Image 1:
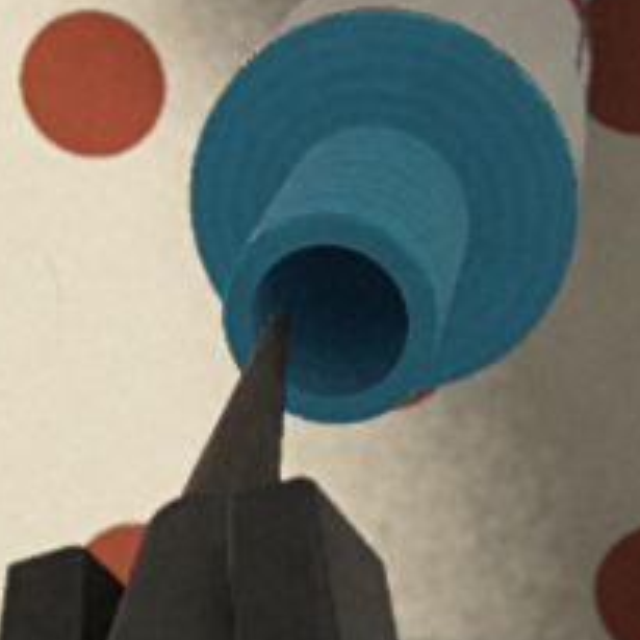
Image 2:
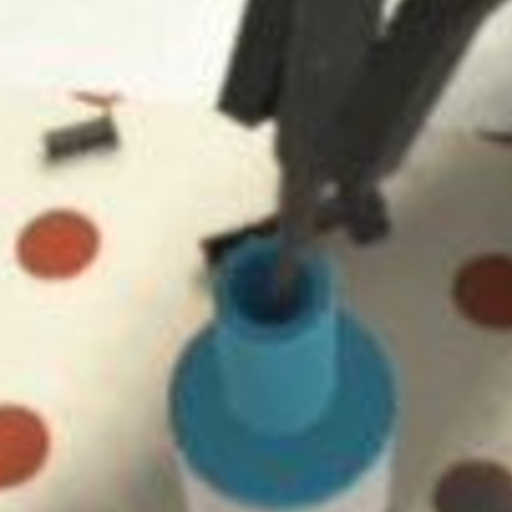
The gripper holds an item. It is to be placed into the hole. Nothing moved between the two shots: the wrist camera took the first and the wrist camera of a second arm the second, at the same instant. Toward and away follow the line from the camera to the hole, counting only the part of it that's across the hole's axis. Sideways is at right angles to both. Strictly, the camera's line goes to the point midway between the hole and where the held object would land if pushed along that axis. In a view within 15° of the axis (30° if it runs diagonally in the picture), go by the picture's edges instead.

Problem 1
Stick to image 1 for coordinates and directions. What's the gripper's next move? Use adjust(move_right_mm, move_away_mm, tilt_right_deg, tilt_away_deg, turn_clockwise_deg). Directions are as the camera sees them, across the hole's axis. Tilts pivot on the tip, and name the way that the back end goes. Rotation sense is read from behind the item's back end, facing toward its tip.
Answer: adjust(3.2, -0.4, -6, -10, 0)
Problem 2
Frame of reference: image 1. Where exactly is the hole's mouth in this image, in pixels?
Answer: (329, 321)
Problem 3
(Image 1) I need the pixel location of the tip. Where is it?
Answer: (280, 317)
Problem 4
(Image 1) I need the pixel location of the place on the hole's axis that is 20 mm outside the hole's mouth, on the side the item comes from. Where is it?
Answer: (285, 420)
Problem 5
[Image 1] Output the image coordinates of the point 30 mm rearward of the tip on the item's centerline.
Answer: (210, 577)
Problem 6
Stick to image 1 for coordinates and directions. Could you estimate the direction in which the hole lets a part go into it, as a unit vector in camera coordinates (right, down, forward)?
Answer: [0.22, -0.18, 0.96]
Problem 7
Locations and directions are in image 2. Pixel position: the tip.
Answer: (277, 298)
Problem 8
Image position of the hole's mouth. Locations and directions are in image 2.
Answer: (272, 287)
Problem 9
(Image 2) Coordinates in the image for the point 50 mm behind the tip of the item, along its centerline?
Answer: (341, 5)
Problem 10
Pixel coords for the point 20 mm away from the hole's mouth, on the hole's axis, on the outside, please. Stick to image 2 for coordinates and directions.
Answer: (265, 203)
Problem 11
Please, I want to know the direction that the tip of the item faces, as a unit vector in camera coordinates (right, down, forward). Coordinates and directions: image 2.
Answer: [-0.14, 0.65, 0.75]
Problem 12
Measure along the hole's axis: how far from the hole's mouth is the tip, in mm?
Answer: 2.6 mm
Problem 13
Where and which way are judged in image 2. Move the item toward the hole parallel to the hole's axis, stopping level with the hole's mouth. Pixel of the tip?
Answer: (278, 309)
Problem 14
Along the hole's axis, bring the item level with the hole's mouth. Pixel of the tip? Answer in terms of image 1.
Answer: (286, 306)
